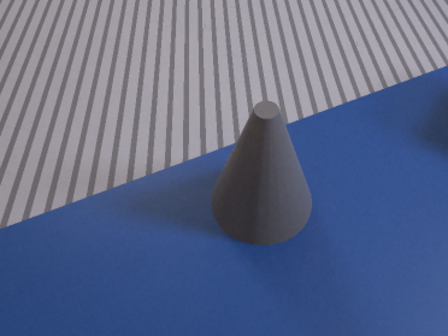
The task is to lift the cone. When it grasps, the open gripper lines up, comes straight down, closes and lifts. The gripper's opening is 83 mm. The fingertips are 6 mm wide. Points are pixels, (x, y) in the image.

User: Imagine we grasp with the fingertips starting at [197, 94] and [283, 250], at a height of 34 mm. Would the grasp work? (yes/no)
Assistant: no
